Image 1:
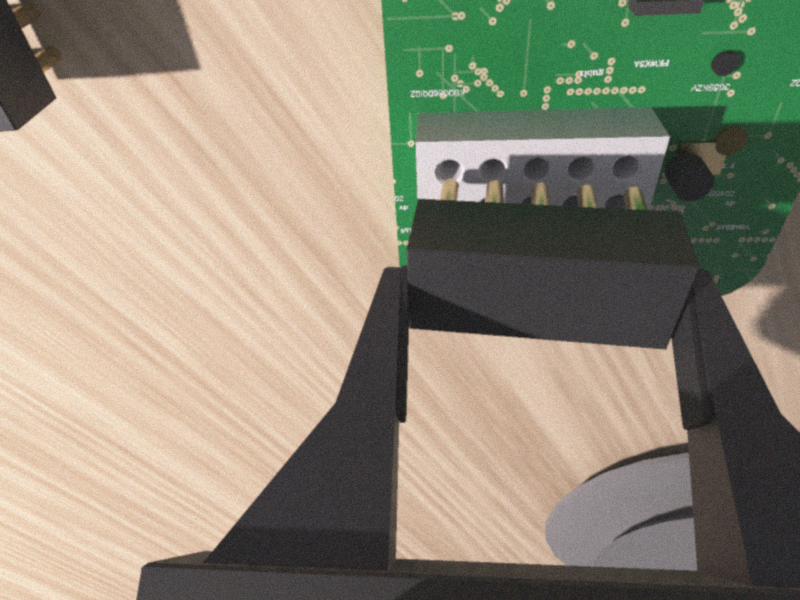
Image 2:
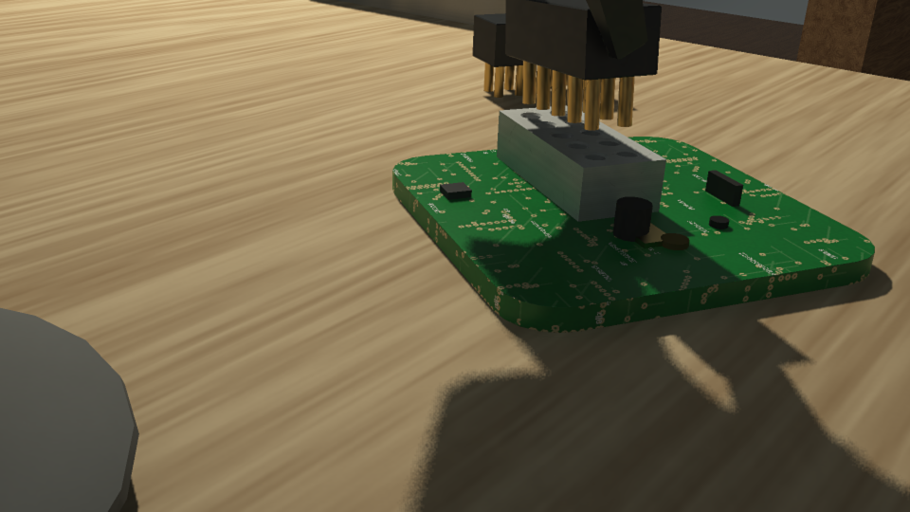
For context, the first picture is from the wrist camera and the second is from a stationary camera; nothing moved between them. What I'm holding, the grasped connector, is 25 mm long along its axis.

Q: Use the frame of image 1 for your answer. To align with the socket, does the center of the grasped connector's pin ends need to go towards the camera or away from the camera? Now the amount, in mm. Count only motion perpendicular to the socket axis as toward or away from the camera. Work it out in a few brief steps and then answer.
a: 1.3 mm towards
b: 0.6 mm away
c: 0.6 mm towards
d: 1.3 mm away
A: Image 1: leading end at (537, 209), socket at (534, 189)
Image 2: leading end at (573, 113), socket at (576, 133)
Let g be the gap along the axis, d the offset away from image 1's camera, and s the offset to the right in image 1
s ≈ -0.3 mm
In image 1 it looks 3.6 mm out along the axis: 0.53 g + 0.84 d = 3.6
In image 2 it looks 4.4 mm out along the axis: 0.96 g - 0.21 d - 0.2 s = 4.4
Solving: g = 4.8 mm, d = 1.3 mm
Answer: a
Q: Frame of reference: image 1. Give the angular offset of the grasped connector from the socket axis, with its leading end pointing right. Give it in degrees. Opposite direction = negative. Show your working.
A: Leading end at (537, 209)
20 mm back along its center line: (540, 279)
If it were straight, that would be at (552, 278)
The difference has a component of 12.2 px left
At about 6.5 px/mm, that's 12.2 / 6.5 = 1.9 mm
Its tail end leans asin(1.9 / 20) = 5° that way, so its leading end points right
Answer: 5
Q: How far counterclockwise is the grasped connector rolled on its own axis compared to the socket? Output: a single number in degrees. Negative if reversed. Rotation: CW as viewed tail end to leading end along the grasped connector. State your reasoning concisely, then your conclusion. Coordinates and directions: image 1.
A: Across its leading end, its midline runs from (442, 204) to (636, 214)
Matched to the socket, that would run from (442, 205) to (636, 212)
So it's rolled about 1° clockwise
Answer: -1
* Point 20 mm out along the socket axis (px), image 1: (548, 253)
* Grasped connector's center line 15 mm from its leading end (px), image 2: (576, 47)
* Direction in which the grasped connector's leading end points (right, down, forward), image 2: [0.01, 0.94, 0.35]
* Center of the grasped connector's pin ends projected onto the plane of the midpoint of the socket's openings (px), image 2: (571, 133)
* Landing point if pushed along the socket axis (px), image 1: (534, 195)
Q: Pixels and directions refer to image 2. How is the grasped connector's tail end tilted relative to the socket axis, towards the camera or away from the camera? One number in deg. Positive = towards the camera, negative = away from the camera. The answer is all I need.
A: -4
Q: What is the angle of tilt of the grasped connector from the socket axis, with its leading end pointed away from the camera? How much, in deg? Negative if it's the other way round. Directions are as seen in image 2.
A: -4
